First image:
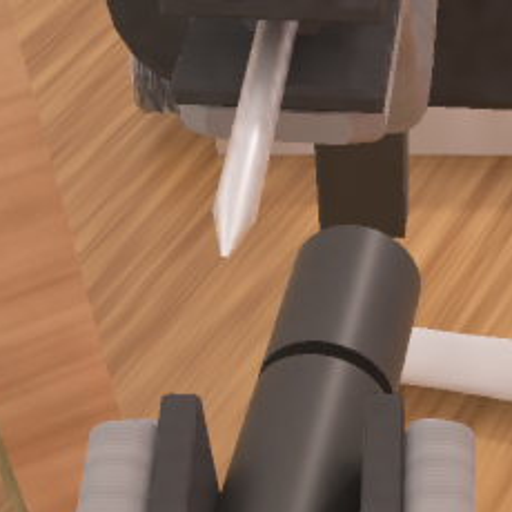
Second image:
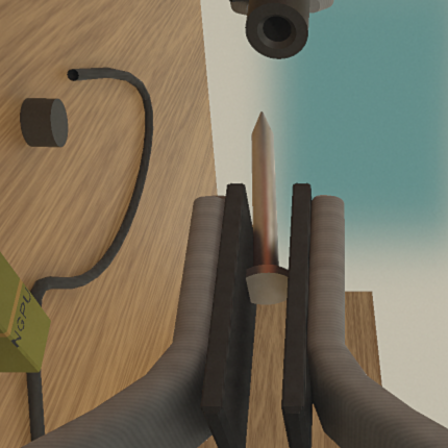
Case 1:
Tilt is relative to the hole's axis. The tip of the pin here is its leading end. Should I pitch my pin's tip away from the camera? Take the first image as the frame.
No.
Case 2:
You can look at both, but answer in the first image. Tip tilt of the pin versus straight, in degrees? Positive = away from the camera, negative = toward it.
+3°
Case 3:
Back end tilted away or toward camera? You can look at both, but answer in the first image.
toward
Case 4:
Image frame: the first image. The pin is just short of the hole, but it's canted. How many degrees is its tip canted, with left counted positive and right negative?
-5°
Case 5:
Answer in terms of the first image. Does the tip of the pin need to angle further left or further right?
Further left
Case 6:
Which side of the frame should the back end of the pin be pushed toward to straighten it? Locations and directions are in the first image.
Right
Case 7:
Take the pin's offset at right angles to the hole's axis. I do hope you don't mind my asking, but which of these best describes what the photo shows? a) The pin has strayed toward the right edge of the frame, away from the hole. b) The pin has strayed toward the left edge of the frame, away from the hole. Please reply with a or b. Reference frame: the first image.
b
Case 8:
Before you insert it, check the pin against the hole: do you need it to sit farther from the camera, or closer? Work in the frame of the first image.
Closer
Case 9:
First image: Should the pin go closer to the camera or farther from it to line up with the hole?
Closer
